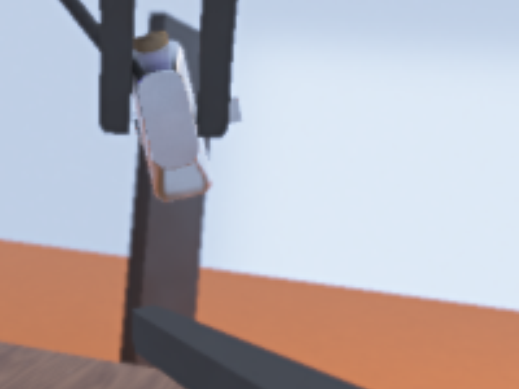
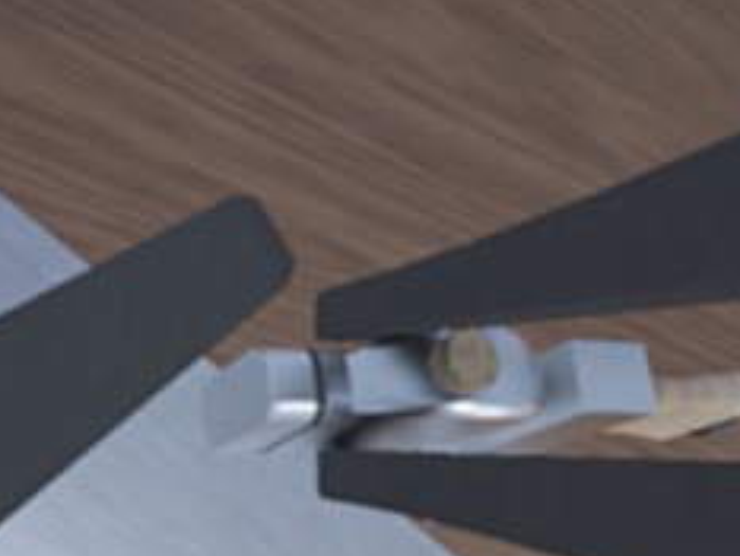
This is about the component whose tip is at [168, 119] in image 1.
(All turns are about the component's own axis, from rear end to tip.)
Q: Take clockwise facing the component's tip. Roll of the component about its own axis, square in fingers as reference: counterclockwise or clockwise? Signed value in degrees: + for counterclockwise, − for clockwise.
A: 15.2

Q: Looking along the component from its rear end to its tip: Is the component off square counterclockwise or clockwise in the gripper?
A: clockwise

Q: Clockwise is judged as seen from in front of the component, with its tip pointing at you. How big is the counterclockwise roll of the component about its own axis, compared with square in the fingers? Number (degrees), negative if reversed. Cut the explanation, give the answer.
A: 15.2
